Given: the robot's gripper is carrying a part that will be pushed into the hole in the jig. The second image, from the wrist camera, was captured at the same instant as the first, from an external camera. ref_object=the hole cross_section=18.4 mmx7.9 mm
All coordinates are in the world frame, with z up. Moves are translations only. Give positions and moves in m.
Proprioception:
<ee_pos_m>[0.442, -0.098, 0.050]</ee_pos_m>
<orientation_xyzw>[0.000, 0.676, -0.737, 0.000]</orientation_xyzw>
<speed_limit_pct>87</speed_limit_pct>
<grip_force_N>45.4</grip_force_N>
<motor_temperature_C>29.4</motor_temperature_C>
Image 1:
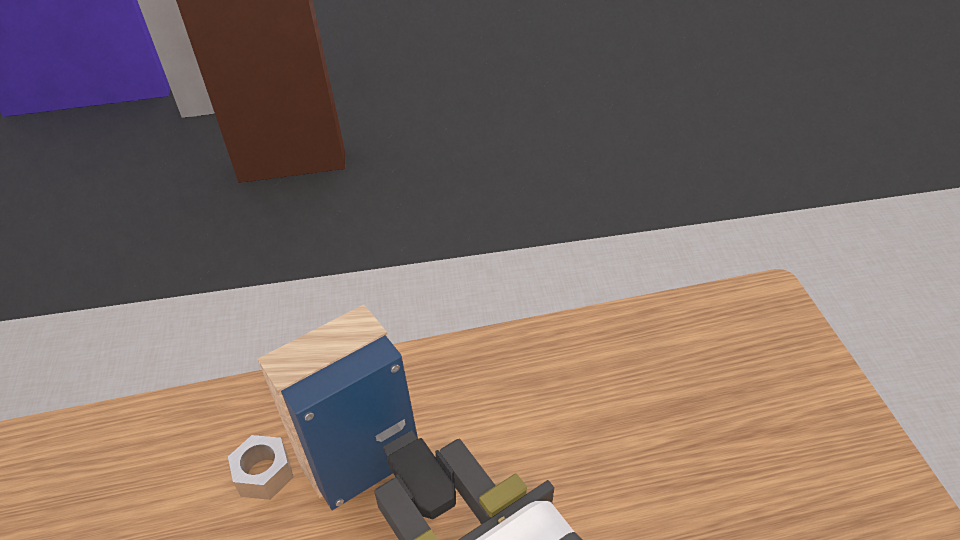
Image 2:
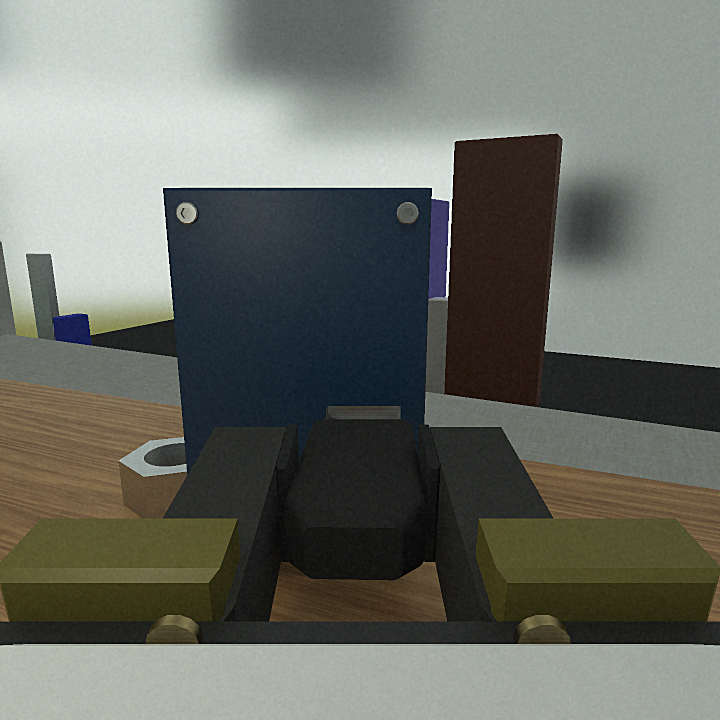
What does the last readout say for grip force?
45.4 N
